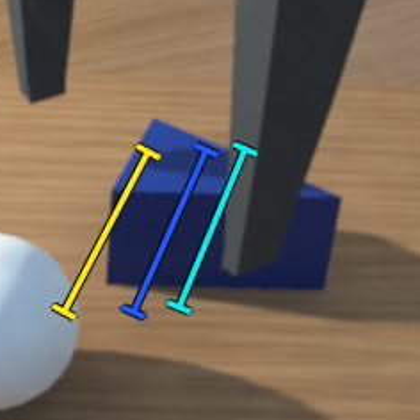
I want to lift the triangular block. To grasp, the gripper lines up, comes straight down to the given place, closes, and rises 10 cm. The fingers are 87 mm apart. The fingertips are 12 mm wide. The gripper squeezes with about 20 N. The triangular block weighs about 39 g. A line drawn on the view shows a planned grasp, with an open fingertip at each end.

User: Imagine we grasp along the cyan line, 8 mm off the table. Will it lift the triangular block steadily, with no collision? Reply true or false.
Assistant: true
